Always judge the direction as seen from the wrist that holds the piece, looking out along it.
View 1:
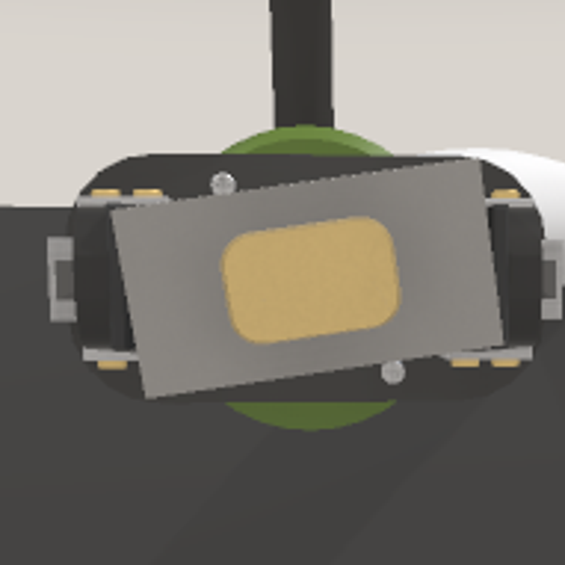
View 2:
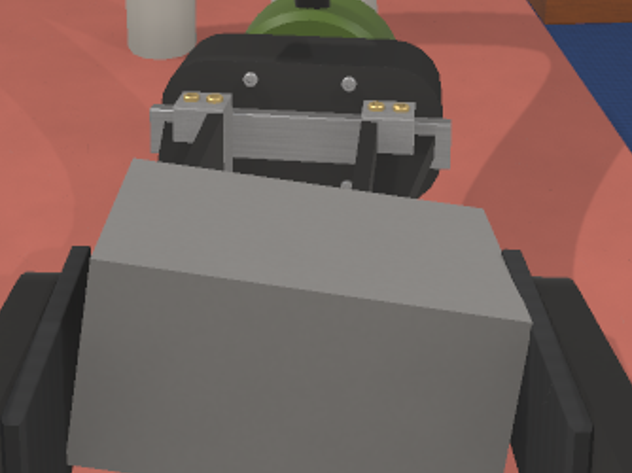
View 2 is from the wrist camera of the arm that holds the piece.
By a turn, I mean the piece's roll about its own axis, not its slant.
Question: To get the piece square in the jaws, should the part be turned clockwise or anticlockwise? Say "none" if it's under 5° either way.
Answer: Anticlockwise

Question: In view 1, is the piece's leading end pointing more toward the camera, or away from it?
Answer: Toward

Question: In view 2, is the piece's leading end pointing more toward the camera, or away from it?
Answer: Away
